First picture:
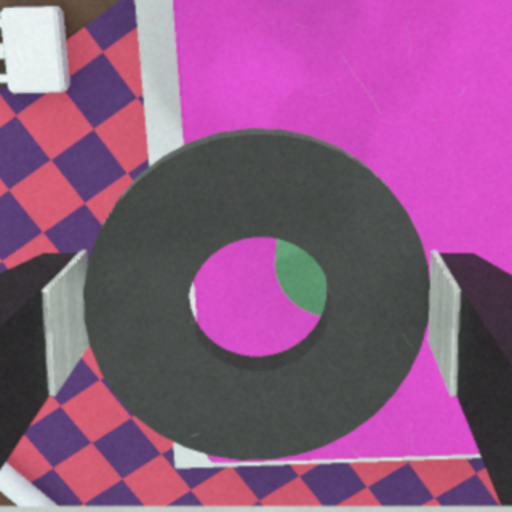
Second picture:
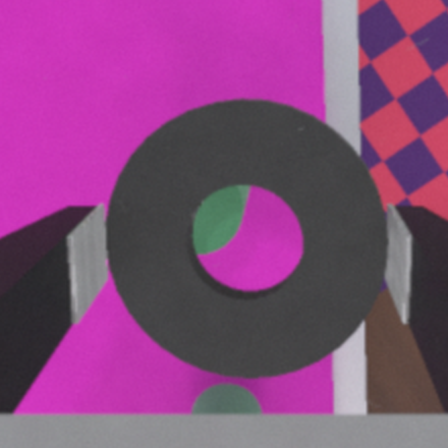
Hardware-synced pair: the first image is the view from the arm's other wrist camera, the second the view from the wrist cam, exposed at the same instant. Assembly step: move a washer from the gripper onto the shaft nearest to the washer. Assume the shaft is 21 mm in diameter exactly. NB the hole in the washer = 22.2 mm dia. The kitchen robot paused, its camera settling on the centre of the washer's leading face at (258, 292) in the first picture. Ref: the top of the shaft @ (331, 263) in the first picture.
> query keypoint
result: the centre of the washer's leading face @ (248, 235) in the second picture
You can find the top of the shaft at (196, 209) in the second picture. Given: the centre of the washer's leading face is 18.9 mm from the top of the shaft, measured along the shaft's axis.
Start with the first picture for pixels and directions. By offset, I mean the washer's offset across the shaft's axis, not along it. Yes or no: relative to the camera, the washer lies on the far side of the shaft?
No
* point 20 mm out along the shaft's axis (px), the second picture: (183, 229)
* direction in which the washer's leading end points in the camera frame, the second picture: [0.10, -0.15, 0.98]

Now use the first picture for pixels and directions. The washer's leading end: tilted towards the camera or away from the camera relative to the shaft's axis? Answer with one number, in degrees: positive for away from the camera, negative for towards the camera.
0.3
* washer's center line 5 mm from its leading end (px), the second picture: (244, 242)
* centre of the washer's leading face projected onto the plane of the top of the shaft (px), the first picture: (263, 255)
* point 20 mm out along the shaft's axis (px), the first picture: (336, 303)
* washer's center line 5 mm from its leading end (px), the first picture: (260, 303)
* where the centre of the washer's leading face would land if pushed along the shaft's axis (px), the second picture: (252, 215)

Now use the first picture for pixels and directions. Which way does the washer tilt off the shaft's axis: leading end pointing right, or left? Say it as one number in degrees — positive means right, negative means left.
-5.5

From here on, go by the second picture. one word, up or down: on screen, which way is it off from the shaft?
down

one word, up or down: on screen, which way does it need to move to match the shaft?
up
